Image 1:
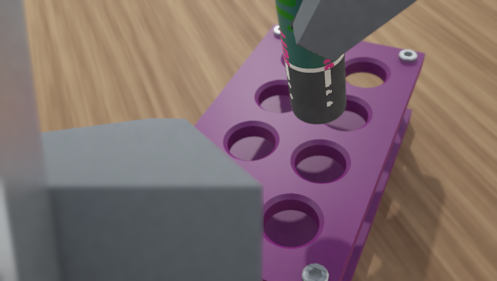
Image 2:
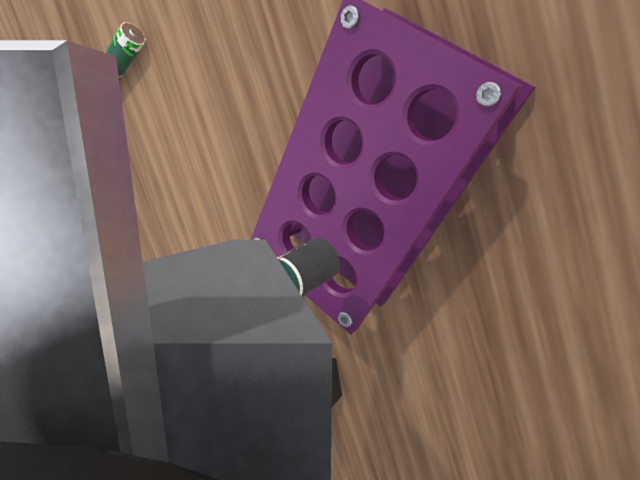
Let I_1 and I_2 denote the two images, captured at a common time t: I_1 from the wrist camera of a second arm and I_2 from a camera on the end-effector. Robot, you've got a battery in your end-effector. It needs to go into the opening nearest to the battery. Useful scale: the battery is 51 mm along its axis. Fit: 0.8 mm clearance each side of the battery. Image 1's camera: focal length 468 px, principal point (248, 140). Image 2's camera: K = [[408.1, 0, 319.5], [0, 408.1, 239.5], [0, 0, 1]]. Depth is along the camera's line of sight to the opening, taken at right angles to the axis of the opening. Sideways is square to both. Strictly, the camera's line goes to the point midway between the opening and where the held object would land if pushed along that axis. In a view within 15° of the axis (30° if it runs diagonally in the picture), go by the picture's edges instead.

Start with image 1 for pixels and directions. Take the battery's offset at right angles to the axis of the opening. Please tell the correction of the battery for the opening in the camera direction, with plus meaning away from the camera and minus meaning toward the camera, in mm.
+3 mm
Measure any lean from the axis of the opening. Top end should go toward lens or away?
away
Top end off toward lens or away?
toward
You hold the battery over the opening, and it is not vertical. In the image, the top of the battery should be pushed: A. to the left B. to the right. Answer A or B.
B
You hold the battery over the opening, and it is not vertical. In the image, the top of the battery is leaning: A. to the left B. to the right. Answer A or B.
A
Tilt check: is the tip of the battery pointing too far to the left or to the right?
right
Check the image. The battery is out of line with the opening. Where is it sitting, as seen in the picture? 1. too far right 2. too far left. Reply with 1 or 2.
2
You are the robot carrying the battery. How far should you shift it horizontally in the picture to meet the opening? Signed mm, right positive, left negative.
+1 mm
